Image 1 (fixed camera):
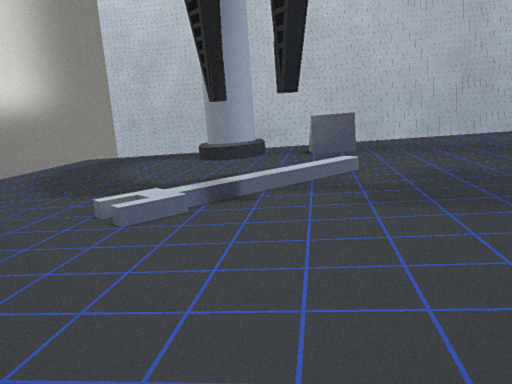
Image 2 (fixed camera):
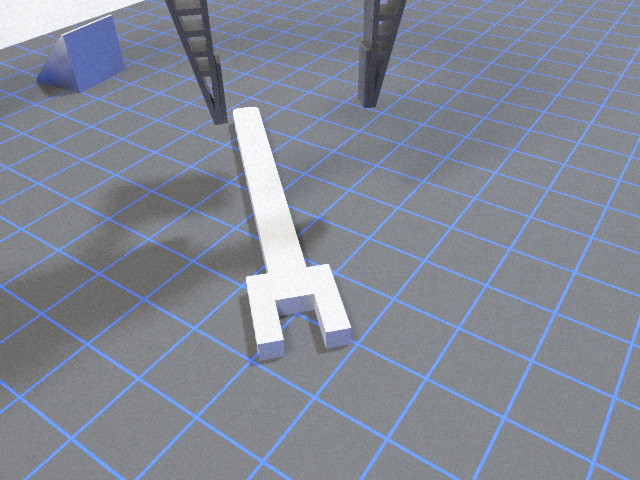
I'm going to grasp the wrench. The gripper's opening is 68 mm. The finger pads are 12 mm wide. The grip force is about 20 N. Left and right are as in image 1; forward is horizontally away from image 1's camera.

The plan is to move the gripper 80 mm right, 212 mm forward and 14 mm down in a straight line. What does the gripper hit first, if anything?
Nothing
